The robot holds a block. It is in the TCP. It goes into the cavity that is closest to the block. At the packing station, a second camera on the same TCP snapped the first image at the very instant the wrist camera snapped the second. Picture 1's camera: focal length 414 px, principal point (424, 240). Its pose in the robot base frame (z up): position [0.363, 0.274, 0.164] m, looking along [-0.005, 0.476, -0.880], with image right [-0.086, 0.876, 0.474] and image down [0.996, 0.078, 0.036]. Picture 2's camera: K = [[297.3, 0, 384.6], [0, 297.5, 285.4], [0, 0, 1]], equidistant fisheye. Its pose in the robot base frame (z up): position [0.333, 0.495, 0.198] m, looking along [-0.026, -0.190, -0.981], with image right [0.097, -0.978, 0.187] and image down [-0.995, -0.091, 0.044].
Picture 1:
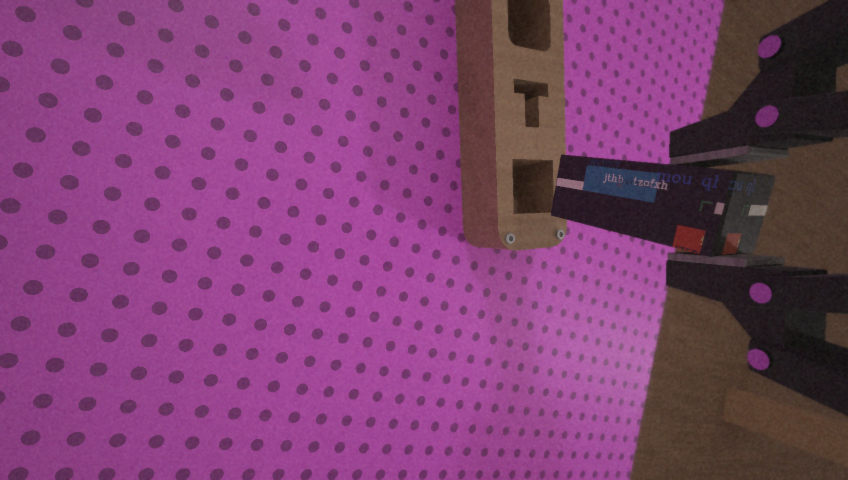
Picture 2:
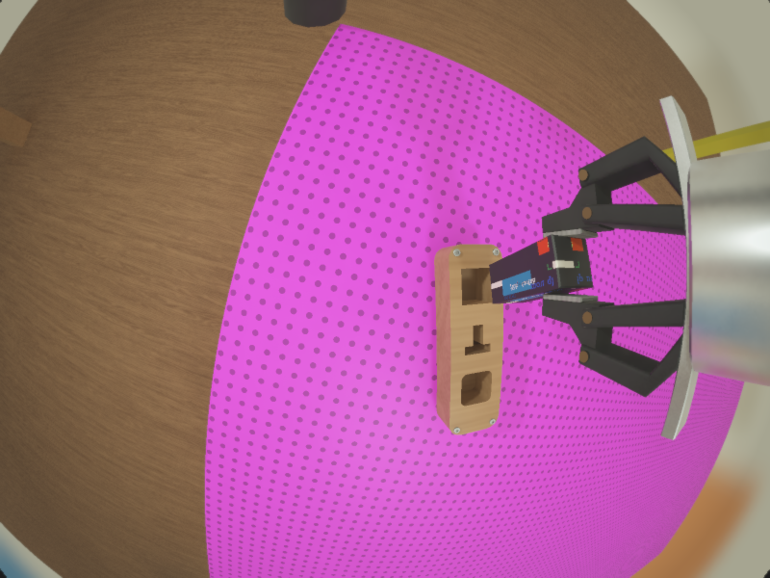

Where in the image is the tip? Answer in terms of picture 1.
(575, 186)
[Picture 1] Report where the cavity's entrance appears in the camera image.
(533, 186)
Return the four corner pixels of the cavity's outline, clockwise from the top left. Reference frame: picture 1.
(512, 158), (552, 160), (553, 212), (513, 214)
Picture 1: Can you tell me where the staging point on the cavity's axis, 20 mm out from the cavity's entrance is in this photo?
(569, 182)
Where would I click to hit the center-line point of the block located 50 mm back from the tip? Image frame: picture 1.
(720, 210)
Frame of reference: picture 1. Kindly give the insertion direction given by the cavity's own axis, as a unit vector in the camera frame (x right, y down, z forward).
[-0.47, -0.04, 0.88]
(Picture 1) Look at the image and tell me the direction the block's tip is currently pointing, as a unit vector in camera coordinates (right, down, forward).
[-0.48, -0.24, 0.84]
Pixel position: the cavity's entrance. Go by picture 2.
(477, 286)
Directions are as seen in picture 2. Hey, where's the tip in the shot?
(506, 284)
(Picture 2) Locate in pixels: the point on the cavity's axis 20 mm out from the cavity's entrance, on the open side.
(493, 287)
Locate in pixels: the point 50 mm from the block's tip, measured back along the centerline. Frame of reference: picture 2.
(564, 264)
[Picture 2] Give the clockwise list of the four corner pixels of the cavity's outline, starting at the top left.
(461, 268), (492, 267), (493, 302), (462, 305)
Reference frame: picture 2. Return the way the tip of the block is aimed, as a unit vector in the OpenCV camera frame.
[-0.16, 0.17, 0.97]
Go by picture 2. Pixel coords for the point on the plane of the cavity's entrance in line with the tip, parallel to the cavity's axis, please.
(483, 282)
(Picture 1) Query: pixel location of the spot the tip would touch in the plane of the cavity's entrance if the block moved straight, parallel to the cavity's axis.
(525, 191)
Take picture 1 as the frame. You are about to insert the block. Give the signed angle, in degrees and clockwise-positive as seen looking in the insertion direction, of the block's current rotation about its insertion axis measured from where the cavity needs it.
+3°
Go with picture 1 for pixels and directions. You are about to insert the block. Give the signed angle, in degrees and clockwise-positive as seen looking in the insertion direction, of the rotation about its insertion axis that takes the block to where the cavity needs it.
-3°
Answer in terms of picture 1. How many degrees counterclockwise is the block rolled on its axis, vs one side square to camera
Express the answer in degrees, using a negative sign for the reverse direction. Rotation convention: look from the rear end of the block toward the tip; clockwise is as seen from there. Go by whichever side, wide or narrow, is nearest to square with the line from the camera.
+4
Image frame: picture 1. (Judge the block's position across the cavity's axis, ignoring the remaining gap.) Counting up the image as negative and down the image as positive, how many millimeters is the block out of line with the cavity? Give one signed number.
+1.7 mm
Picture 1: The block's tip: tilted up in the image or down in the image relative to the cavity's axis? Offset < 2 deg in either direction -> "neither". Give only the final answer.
up
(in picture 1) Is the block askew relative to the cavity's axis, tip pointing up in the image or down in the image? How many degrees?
up, 12 deg
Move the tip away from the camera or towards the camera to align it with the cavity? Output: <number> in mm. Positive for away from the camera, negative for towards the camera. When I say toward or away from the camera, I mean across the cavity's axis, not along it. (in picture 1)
+4.8
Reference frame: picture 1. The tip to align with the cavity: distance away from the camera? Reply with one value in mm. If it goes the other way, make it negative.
+4.8
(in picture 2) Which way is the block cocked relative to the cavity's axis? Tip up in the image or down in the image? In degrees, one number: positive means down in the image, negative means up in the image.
+12
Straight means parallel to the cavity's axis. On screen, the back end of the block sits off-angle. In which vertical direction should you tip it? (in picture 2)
Down
